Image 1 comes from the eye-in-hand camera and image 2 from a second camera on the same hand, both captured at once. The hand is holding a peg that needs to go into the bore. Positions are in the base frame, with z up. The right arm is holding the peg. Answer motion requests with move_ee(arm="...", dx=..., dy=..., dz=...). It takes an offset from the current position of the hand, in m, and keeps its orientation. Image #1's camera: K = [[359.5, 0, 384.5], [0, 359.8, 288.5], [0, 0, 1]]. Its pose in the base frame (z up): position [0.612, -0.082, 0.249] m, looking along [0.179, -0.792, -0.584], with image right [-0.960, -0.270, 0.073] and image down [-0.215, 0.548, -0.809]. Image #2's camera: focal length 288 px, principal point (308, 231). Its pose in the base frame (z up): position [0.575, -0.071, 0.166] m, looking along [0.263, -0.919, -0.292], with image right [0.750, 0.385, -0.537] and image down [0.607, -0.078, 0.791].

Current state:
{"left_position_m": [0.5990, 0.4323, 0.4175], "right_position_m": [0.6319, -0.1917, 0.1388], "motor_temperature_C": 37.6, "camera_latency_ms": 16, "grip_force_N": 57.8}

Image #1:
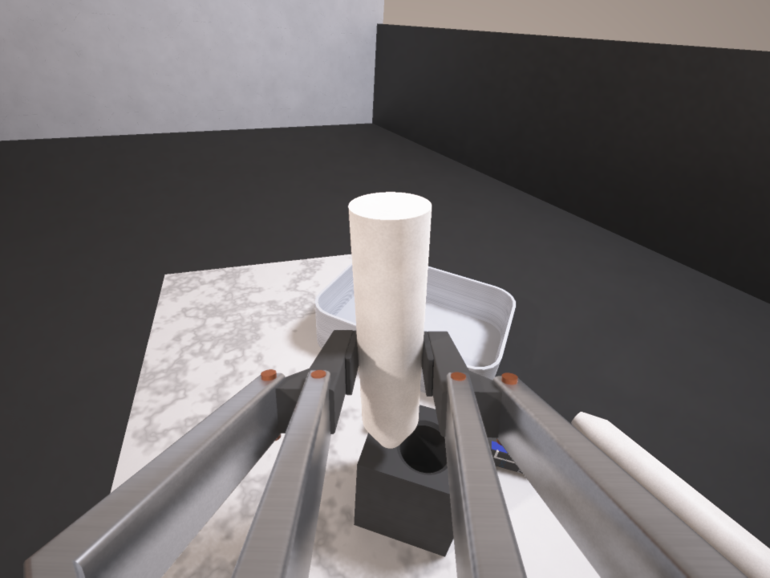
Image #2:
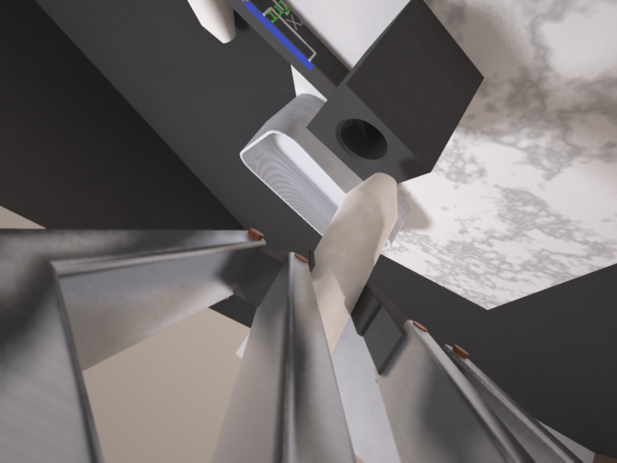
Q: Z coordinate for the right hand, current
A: 0.1388

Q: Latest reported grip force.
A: 57.8 N

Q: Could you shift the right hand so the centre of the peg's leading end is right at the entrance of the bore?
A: move_ee(arm="right", dx=-0.0180, dy=-0.0094, dz=-0.0131)
